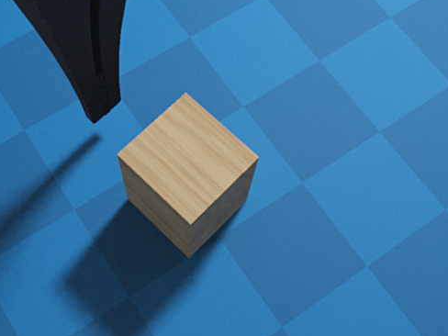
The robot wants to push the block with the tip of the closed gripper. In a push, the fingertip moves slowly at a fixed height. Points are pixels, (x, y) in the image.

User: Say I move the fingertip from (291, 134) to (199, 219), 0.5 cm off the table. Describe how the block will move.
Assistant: It slides, and turns clockwise by about 50° (seen from above).
